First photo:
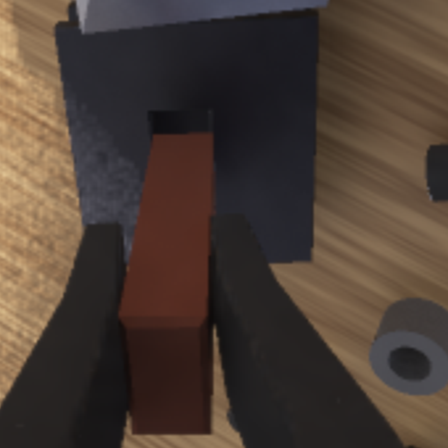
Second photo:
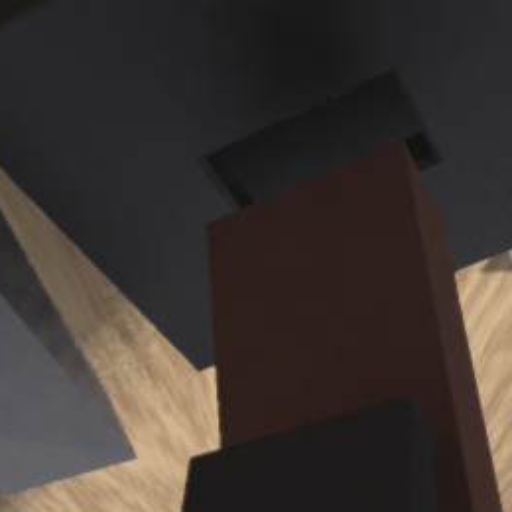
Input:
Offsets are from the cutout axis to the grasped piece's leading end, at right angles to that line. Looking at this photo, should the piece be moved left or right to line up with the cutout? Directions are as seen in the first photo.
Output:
It should be moved left.
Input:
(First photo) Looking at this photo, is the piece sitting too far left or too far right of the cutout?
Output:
It's sitting too far right.
